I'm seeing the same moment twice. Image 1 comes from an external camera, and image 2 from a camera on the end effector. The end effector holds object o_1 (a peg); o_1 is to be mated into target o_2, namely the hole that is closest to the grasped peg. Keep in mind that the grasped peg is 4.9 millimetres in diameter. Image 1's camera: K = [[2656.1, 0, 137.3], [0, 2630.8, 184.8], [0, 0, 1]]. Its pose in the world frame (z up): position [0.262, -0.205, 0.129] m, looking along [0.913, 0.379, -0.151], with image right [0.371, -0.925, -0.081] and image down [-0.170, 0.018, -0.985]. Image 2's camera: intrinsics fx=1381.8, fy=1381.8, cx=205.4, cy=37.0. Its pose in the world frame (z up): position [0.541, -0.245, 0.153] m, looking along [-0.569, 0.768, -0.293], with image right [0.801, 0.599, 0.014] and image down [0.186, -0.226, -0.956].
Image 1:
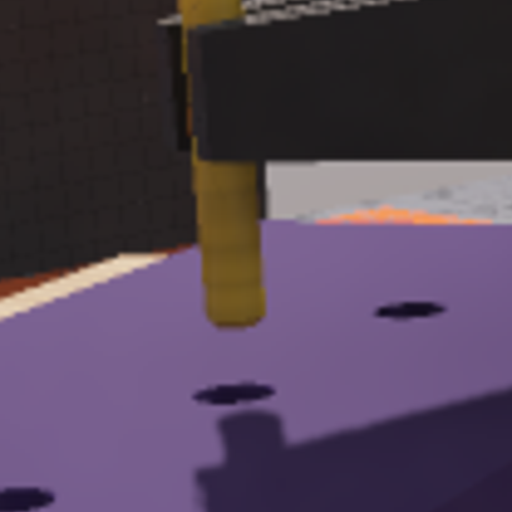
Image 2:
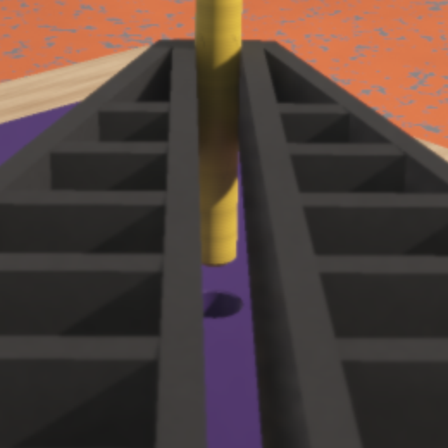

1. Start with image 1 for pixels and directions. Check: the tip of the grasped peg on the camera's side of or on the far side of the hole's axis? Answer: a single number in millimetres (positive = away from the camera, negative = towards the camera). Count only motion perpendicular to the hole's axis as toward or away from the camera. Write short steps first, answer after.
Image 1: tip at [236, 324], hole at [234, 393]
Image 2: tip at [214, 260], hole at [213, 303]
Let g be the gap along the axis, d the offset away from image 1's camera, and s the offset to the right in image 1
s ≈ 0.6 mm
In image 1 it looks 5.6 mm out along the axis: 0.97 g + 0.23 d = 5.6
In image 2 it looks 0.0 mm across the axis (right is positive): 0.96 d - 0.26 s = 0.0
Solving: g = 5.7 mm, d = 0.2 mm
=> 0.2
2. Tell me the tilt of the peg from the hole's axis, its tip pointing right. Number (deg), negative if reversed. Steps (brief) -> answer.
Tip at [236, 324]
20 mm back along its center line: [217, 82]
If it were straight, that would be at [218, 81]
The difference has a component of 0.6 px left
At about 12.56 px/mm, that's 0.6 / 12.56 = 0.0 mm
Its top leans asin(0.0 / 20) = 0° that way
=> 0
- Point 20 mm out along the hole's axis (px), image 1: [215, 152]
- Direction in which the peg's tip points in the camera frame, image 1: [0.08, 0.98, 0.15]
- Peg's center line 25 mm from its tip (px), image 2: [217, 46]
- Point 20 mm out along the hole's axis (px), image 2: [216, 138]
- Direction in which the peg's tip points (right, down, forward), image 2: [-0.01, 0.96, 0.29]
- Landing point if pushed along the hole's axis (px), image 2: [213, 306]
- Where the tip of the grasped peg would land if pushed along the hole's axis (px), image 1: [242, 392]
